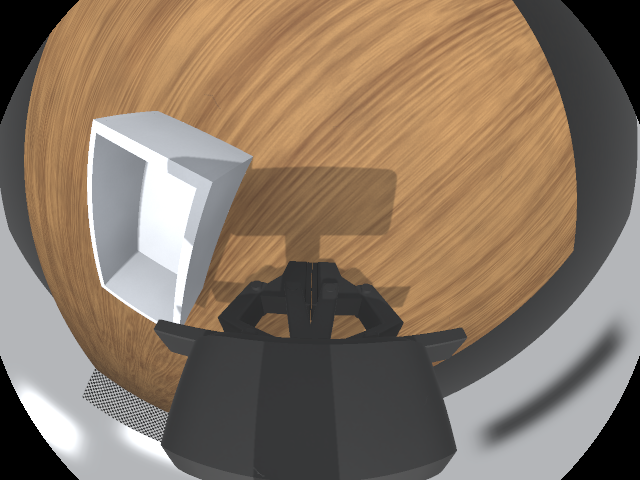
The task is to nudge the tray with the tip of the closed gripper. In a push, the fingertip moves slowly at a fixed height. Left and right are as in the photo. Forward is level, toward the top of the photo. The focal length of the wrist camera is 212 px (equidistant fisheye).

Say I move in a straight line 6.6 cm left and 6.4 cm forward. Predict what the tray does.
It slides, and turns counterclockwise by about 55° (seen from above).

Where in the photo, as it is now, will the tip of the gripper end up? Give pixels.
[164, 153]

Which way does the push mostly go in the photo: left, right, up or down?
left

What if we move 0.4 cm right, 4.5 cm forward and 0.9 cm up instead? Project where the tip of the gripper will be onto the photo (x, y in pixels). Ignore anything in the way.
[320, 189]

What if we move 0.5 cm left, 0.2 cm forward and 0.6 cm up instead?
[300, 275]
